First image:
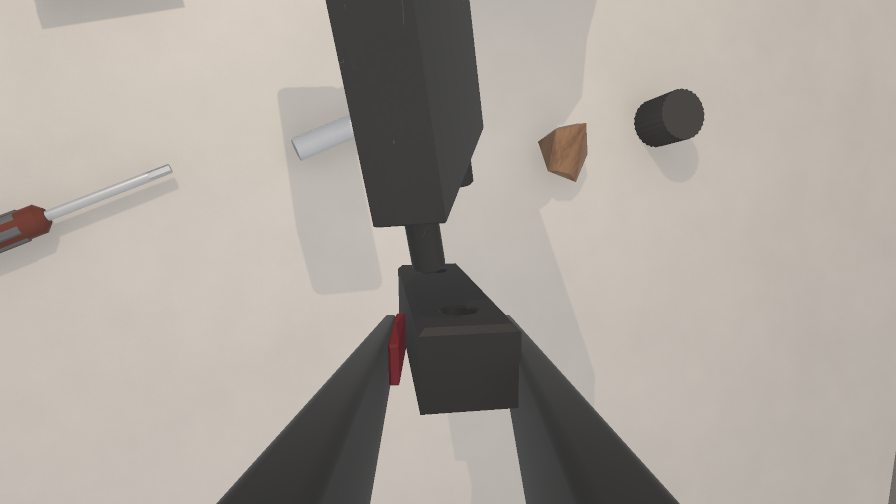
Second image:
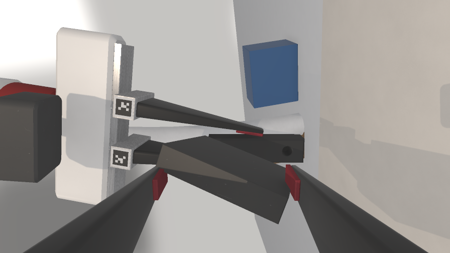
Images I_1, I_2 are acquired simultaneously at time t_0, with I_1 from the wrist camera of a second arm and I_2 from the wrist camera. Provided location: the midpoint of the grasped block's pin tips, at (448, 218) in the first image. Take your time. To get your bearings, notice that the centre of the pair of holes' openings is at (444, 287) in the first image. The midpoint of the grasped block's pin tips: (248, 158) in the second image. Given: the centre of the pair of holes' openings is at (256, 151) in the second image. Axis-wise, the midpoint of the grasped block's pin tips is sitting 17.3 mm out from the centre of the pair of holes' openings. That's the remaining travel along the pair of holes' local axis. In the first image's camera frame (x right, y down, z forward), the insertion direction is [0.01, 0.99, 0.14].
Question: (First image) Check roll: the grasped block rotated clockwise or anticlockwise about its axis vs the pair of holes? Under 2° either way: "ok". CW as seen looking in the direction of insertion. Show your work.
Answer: Across its leading end, its midline runs from (435, 219) to (461, 217)
Matched to the pair of holes, that would run from (435, 221) to (461, 216)
So it's rolled about 18° clockwise
Final answer: clockwise

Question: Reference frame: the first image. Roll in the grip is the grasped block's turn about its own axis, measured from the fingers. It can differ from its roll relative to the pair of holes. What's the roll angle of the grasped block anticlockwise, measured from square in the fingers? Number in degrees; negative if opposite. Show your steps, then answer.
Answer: Across its leading end, its midline runs from (435, 219) to (461, 217)
Square in the fingers, that would run from (435, 221) to (461, 216)
So it's rolled about 20° clockwise
Final answer: -20

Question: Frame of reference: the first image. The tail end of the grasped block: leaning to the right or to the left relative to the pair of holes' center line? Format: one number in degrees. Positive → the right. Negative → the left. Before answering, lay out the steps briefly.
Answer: Leading end at (448, 218)
30 mm back along its center line: (428, 84)
If it were straight, that would be at (446, 83)
The difference has a component of 17.7 px to the left
At about 4.69 px/mm, that's 17.7 / 4.69 = 3.8 mm
Its tail end leans asin(3.8 / 30) = 7° that way, so its leading end points to the right
Final answer: -7

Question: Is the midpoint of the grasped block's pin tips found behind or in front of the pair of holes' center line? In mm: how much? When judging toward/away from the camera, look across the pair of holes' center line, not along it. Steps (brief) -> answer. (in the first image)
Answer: The first image: leading end at (448, 218), pair of holes at (444, 287)
The second image: leading end at (248, 158), pair of holes at (256, 151)
Let g be the gap along the axis, d the offset away from the first image's camera, and s the offset to the right in the first image
s ≈ 1.2 mm
In the first image it looks 15.5 mm out along the axis: 0.98 g + 0.2 d = 15.5
In the second image it looks -6.8 mm across the axis (right is positive): 0.89 d - 0.46 s = -6.8
Solving: g = 17.2 mm, d = -7.0 mm
Final answer: 7.0 mm in front

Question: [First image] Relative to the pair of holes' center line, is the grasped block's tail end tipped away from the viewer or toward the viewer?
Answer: toward
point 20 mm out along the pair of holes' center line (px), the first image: (442, 205)
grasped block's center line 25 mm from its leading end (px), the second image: (240, 164)
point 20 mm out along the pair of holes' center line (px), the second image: (259, 159)
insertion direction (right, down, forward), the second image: [0.01, -0.21, 0.98]
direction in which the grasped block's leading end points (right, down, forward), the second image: [0.28, -0.03, 0.96]
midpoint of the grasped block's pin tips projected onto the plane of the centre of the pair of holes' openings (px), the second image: (246, 151)
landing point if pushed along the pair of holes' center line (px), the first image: (449, 293)

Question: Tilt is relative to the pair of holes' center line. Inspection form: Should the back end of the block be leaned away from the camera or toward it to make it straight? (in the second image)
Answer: The back end should be leaned 14° away from the camera.

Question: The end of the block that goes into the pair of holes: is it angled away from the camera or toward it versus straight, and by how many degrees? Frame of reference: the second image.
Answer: Away from the camera, 14°
